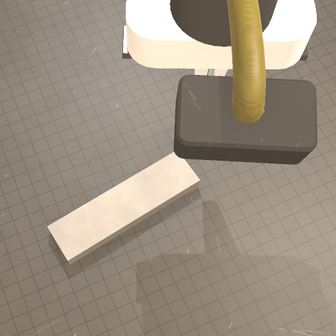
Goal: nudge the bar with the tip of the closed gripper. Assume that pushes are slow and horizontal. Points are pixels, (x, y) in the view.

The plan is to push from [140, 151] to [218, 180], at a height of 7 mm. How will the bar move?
It slides, and turns clockwise by about 25° (seen from above).
